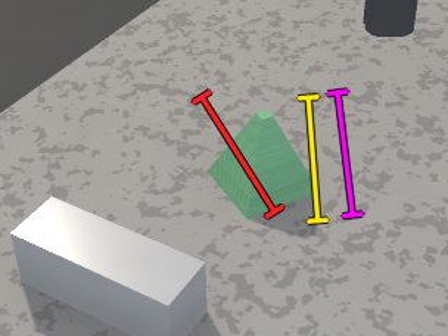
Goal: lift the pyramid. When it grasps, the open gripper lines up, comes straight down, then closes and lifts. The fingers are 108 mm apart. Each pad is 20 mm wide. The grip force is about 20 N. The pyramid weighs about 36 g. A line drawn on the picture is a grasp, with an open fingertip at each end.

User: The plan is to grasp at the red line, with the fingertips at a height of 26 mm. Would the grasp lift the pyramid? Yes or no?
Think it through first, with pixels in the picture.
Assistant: Open fingertips: (201, 97) and (274, 211)
Way in: clear.
The fingers overlap it by 16 mm from their tips.
Width at the pads: 24 mm
Once gripped, the pads press on it about 25° from head-on.
Weight: about 36 g
Center of mass: (263, 162), 9 mm horizontally from the middle of where it's gripped
The pads can hold that.
Answer: Yes
